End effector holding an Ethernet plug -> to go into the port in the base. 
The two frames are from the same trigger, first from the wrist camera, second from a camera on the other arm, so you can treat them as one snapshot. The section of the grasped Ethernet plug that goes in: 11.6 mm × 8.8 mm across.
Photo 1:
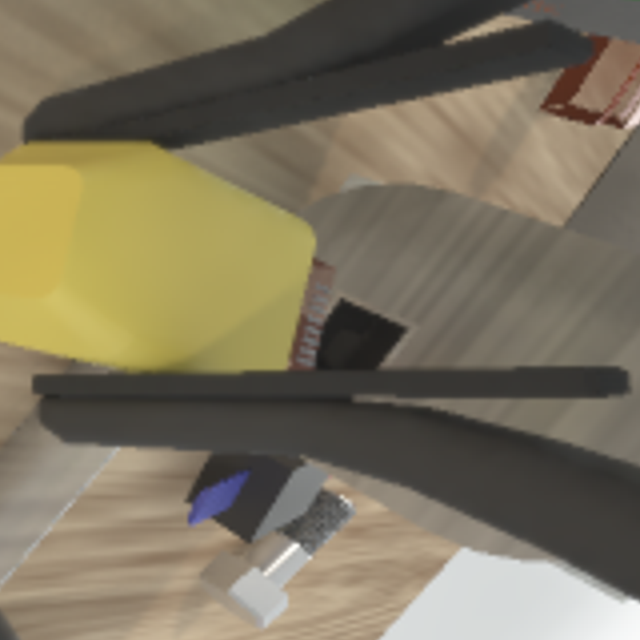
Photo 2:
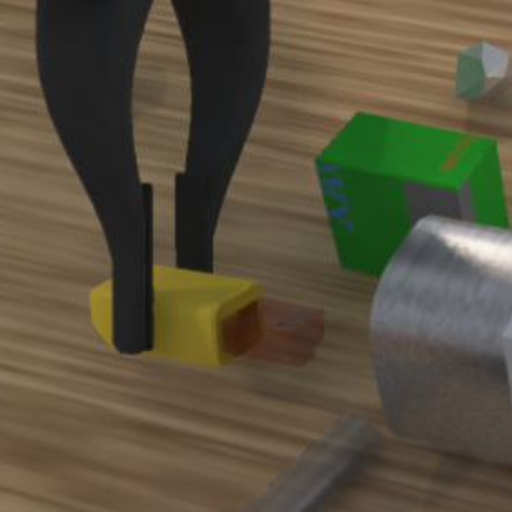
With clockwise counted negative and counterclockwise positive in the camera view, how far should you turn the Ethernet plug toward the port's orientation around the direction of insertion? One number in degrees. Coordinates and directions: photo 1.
-21°

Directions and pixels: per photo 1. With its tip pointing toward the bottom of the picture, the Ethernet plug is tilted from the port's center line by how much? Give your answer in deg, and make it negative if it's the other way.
3

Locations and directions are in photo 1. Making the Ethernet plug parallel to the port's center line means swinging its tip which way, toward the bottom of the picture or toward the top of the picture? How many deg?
3° up

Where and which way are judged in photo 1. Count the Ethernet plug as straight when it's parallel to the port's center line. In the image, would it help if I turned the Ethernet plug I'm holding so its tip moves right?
No

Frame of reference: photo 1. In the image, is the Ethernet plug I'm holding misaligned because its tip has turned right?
Yes

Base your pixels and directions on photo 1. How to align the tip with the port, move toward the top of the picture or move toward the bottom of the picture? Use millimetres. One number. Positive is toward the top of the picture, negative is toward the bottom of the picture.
-1.3

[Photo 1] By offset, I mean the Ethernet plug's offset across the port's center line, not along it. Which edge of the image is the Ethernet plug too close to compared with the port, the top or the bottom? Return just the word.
top

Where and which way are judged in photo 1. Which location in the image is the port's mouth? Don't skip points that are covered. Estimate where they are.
(339, 357)

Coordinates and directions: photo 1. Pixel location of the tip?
(282, 323)

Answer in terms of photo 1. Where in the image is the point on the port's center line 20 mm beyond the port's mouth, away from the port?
(276, 342)

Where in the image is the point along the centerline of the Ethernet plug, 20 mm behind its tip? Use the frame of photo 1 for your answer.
(186, 289)

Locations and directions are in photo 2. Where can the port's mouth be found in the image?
(414, 370)

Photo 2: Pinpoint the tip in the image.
(307, 336)

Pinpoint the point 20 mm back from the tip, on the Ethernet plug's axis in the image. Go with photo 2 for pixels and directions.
(218, 320)

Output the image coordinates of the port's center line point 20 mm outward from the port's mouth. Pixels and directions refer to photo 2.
(319, 349)

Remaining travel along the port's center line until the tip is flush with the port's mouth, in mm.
23.5 mm

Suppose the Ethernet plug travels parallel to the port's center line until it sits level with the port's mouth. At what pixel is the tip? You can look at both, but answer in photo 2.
(419, 360)

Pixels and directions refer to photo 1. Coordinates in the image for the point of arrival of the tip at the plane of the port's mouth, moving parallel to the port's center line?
(357, 344)
